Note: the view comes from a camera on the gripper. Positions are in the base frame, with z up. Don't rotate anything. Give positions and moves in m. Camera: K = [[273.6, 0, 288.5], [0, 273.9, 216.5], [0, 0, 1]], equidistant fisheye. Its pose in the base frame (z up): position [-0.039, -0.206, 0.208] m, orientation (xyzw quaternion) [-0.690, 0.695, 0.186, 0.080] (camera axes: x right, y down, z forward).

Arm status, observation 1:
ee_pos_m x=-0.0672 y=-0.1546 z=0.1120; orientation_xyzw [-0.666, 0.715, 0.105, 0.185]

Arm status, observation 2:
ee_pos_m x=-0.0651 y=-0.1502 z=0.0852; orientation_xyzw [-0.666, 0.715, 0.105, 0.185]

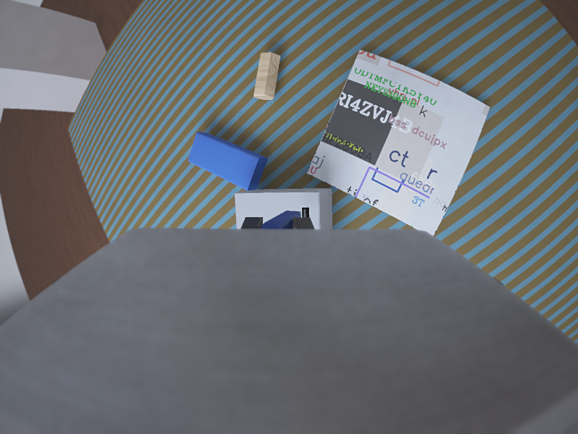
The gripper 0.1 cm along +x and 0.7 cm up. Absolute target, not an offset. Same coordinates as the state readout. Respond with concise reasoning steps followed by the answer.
Now at x=-0.0651 y=-0.1502 z=0.0852
Move by x=0.0010 y=0.0000 z=0.0070
x: -0.0651 + 0.0010 = -0.0641
y: -0.1502 + 0.0000 = -0.1502
z: 0.0852 + 0.0070 = 0.0922
So: x=-0.0641 y=-0.1502 z=0.0922

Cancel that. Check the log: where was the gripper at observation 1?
x=-0.0672 y=-0.1546 z=0.1120

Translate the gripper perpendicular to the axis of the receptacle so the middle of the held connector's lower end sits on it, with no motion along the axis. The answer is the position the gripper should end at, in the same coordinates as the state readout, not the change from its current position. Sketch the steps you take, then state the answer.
Now at x=-0.0651 y=-0.1502 z=0.0852
Move by x=0.0001 y=0.0002 z=0.0000
x: -0.0651 + 0.0001 = -0.0650
y: -0.1502 + 0.0002 = -0.1500
z: 0.0852 + 0.0000 = 0.0852
So: x=-0.0650 y=-0.1500 z=0.0852
